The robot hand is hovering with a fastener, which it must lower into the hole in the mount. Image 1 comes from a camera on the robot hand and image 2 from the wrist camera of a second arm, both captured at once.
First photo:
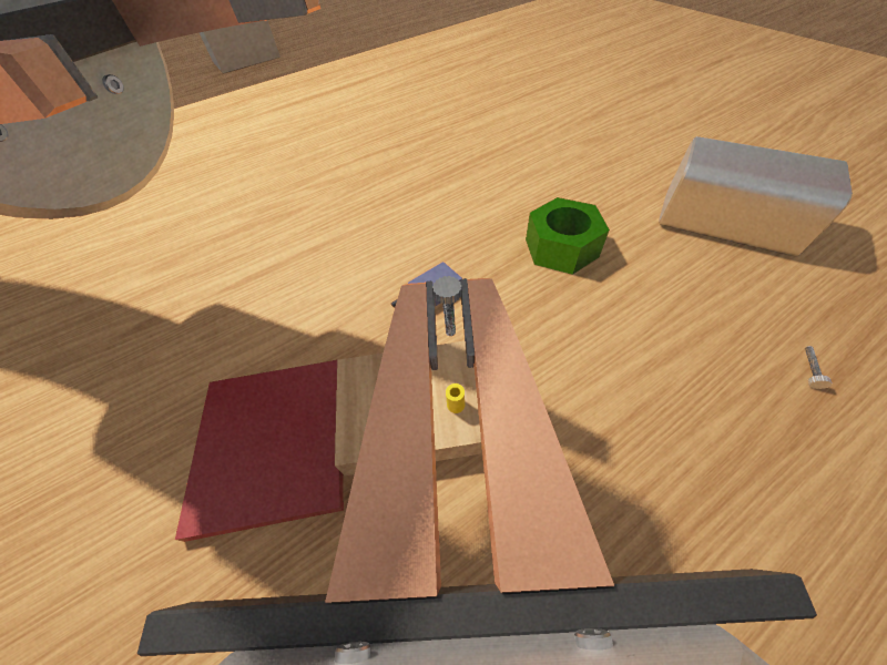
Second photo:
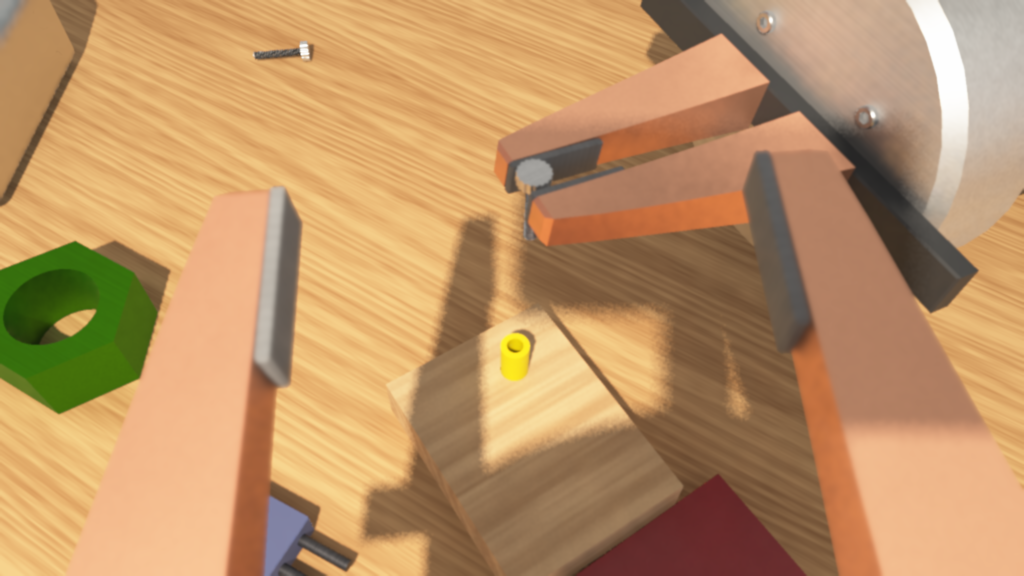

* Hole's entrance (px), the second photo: [515, 345]
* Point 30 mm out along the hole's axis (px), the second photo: [517, 276]
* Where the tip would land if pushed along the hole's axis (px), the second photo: [524, 341]
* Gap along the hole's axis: 43 mm
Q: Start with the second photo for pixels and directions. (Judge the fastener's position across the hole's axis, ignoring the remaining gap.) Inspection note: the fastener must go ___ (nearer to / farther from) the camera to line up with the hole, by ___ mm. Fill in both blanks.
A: Nearer to, 1 mm
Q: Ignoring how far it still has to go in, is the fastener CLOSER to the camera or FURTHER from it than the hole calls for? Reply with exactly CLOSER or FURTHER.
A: FURTHER
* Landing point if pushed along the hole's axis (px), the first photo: [455, 398]
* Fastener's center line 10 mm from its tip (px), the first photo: [449, 311]
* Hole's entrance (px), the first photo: [455, 392]
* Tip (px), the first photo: [450, 332]
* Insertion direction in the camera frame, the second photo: [-0.02, 0.57, 0.82]
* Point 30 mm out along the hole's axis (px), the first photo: [452, 350]
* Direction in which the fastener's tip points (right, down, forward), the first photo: [0.06, 0.58, 0.81]
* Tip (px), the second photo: [530, 235]
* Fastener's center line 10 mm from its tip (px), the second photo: [532, 205]
